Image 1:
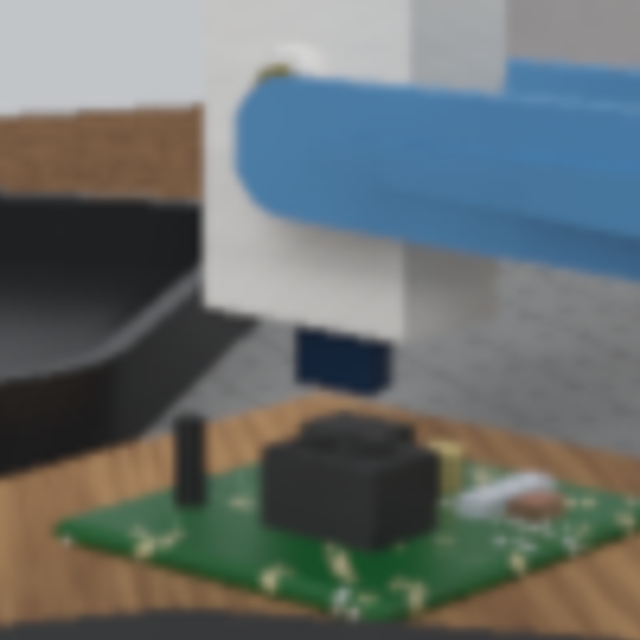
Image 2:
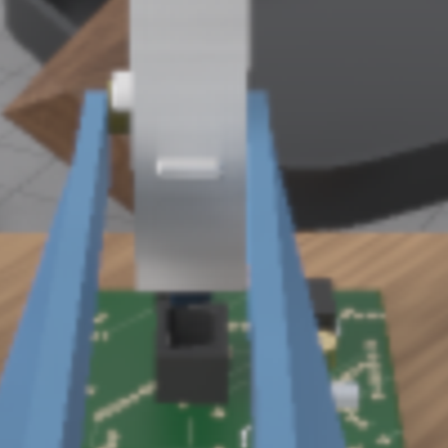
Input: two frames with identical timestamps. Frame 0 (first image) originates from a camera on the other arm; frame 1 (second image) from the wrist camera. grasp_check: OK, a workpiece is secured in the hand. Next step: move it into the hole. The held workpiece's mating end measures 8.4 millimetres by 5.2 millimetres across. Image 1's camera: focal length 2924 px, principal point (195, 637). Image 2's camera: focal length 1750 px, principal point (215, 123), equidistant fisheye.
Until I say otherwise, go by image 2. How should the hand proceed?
It's lined up and straight, so slide it straight in.
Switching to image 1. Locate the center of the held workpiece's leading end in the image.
(348, 385)
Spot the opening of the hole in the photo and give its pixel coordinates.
(350, 445)
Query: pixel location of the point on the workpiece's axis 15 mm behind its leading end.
(351, 206)
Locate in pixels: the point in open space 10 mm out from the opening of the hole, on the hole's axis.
(352, 328)
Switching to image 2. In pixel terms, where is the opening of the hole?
(192, 326)
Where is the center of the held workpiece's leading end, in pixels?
(192, 289)
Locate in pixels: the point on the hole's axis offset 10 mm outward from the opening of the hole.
(191, 255)
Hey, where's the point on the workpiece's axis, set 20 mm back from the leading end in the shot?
(191, 141)
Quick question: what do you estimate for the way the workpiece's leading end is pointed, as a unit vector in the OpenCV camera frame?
[0.00, 0.89, 0.45]
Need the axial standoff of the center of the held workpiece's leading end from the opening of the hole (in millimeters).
5.1 mm
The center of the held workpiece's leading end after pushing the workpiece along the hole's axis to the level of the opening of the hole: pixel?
(192, 324)
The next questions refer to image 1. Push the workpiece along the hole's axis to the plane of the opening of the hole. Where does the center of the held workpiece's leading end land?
(347, 444)
